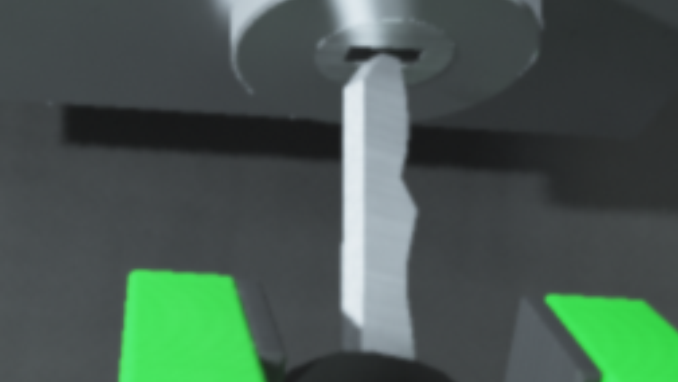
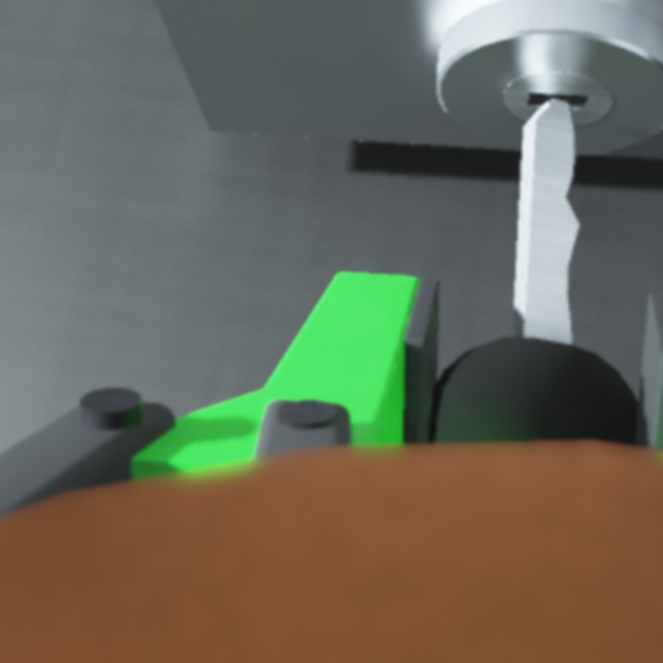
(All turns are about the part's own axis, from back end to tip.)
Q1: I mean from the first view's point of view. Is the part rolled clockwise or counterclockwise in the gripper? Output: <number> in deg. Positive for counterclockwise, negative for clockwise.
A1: -28
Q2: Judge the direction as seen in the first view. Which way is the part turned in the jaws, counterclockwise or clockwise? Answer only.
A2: clockwise
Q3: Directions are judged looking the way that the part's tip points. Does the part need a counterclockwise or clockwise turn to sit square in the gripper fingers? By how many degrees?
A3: counterclockwise, 28°
